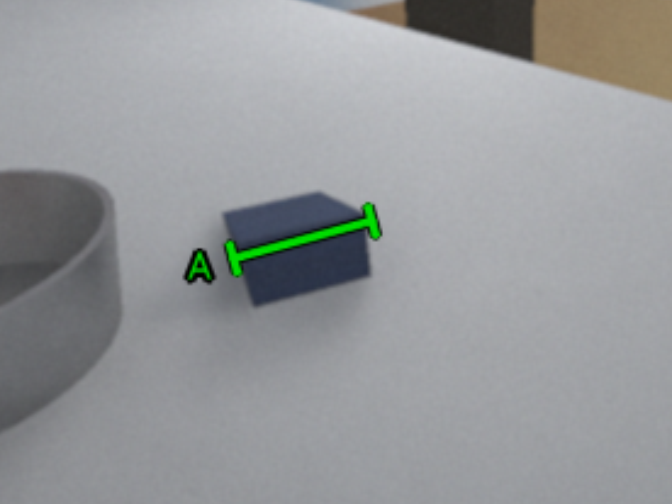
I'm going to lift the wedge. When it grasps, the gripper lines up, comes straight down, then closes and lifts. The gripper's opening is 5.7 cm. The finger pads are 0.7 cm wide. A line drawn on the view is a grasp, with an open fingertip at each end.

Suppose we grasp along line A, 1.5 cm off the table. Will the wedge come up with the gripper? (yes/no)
yes
